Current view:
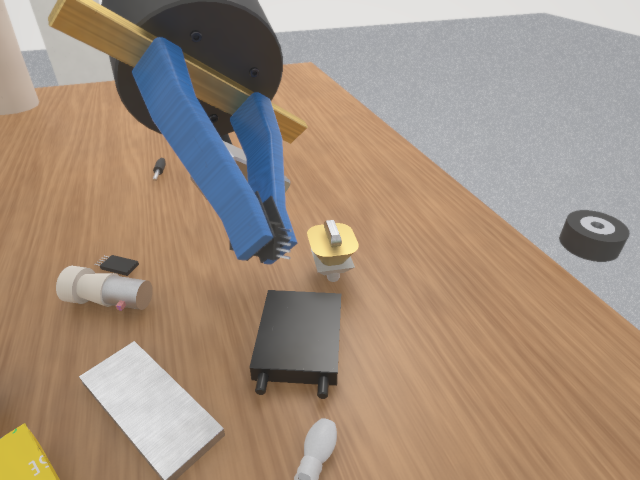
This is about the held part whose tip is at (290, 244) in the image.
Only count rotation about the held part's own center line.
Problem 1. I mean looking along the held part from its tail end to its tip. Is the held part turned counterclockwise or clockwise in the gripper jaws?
clockwise
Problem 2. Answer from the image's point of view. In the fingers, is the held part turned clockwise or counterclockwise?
counterclockwise
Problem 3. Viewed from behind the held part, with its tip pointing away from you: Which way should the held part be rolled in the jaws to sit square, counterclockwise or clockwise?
counterclockwise
